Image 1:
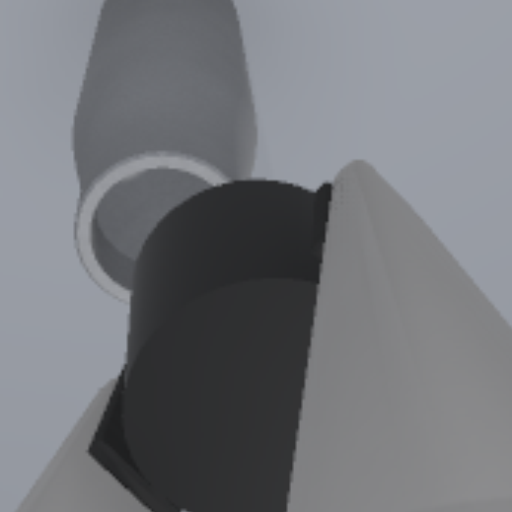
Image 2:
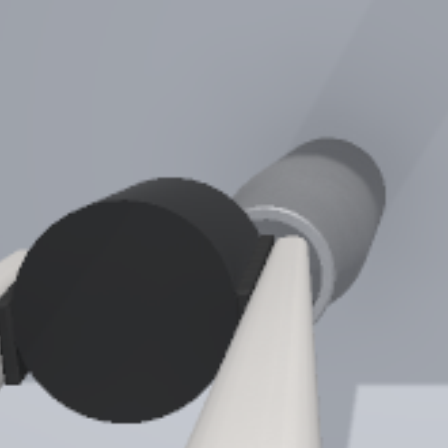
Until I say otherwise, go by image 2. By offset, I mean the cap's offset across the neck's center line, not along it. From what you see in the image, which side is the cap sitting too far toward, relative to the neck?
The left

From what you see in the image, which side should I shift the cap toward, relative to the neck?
The right

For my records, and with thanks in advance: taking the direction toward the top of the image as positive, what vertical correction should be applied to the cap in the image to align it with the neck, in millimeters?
-5.2 mm
